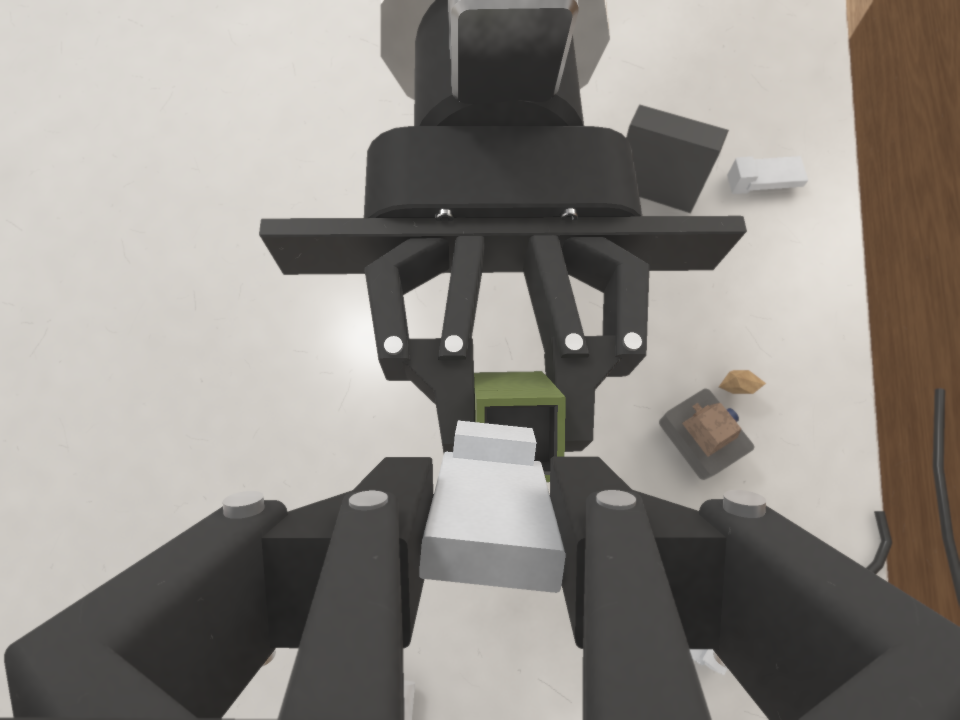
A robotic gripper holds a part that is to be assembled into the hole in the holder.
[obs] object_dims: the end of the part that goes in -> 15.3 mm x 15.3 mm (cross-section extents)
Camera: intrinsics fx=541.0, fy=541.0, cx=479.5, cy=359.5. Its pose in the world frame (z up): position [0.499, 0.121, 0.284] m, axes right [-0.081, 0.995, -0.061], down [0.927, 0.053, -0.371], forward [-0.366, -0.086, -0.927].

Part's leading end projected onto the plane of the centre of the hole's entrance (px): x=487, y=441
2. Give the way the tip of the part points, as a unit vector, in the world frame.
[-0.51, -0.08, -0.86]
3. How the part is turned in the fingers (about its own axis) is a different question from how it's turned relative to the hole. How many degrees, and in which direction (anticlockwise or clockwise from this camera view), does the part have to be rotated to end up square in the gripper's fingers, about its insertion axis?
6.5°, anticlockwise
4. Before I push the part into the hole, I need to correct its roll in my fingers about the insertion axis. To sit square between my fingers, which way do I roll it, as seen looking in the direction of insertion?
Counterclockwise
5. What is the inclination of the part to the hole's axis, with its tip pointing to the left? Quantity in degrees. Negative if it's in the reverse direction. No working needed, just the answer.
-3.6
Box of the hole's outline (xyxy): [487, 407, 555, 474]
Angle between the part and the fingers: 0.0°
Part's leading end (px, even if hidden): x=491, y=458
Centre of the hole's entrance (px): x=521, y=441
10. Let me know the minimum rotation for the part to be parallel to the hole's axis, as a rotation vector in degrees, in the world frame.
[-3, 0, 2]
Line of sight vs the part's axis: 19.6°
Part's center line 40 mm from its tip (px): x=491, y=560
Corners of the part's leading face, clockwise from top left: x=459, y=421, x=530, y=428, x=521, y=495, x=453, y=488
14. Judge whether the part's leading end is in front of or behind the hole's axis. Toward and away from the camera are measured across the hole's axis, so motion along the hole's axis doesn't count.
In front
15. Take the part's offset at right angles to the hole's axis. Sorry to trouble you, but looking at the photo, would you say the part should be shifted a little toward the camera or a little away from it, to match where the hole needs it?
away
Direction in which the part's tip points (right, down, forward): [0.02, -0.16, 0.99]
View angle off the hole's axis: 18.9°
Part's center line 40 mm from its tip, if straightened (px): x=511, y=559
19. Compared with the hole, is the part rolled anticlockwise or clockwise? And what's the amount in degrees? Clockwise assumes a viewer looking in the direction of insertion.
Clockwise, 6.5°
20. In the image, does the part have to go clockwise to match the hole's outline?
No.
